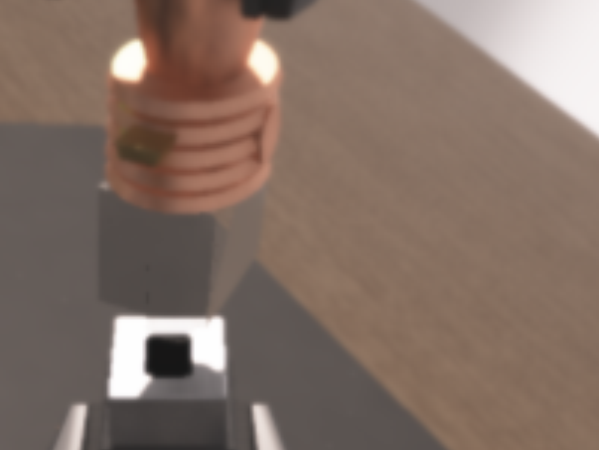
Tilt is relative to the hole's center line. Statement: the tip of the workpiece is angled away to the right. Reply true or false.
false
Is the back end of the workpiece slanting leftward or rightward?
It slants rightward.
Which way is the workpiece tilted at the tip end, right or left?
Left
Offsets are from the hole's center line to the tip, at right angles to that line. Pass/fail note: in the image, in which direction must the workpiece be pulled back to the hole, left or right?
Left
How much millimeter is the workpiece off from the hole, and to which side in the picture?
1.3 mm to the right
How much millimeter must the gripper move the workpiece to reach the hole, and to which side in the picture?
1.3 mm to the left
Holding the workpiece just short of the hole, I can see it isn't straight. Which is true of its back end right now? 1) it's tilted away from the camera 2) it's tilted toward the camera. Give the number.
2
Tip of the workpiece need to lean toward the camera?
Yes
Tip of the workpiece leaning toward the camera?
No
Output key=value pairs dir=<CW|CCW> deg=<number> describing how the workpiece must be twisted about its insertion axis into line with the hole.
dir=CCW deg=21
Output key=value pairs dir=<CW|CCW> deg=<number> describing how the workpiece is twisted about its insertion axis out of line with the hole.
dir=CW deg=21
